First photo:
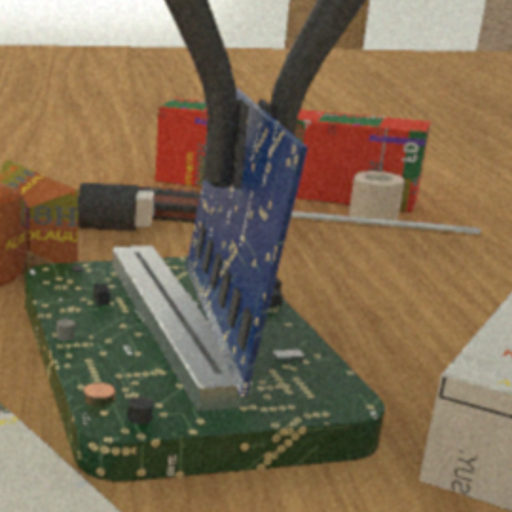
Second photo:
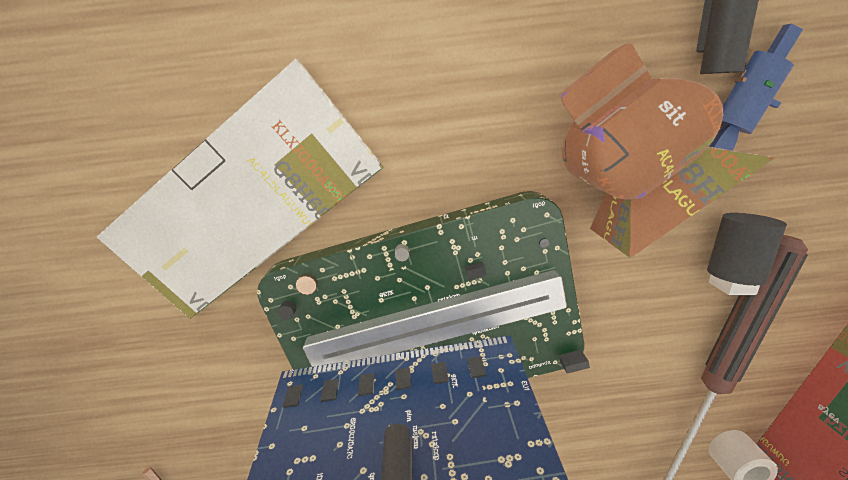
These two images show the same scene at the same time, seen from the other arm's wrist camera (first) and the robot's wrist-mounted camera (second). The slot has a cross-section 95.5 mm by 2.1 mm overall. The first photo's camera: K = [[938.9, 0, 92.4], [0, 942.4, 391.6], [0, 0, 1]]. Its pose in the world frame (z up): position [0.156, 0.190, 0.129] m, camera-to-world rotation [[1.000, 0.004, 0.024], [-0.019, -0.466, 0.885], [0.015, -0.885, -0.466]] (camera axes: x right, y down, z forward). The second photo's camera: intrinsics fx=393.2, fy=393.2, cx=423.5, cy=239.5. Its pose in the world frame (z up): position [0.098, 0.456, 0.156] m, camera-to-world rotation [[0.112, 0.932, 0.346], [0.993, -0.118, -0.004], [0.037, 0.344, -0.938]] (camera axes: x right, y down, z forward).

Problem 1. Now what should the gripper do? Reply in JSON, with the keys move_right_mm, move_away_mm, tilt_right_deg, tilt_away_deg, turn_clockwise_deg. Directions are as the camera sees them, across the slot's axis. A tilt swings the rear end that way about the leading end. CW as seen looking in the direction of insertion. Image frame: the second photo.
{"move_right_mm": 15.5, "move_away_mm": -11.4, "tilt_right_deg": -2, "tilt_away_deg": -8, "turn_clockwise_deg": -8}

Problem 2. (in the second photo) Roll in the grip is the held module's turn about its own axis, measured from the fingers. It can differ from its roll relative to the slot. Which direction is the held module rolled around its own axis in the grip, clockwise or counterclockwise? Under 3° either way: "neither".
neither
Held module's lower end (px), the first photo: (211, 322)
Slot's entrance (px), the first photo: (172, 304)
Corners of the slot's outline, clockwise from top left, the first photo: (135, 254), (140, 254), (221, 370), (213, 370)
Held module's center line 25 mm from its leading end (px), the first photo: (229, 239)
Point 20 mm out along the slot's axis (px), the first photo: (175, 241)
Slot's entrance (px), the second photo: (433, 327)
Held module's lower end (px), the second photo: (396, 354)
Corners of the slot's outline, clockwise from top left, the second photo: (326, 354), (543, 295), (544, 300), (328, 358)
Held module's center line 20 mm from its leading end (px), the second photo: (397, 393)
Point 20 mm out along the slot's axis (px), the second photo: (437, 358)
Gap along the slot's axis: 1.2 mm
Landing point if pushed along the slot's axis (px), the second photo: (396, 352)
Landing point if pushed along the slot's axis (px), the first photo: (211, 326)

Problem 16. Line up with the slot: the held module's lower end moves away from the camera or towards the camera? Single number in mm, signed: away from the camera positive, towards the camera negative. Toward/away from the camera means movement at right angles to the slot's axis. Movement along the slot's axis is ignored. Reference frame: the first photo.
15.0

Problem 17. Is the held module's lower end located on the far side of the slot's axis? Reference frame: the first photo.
No
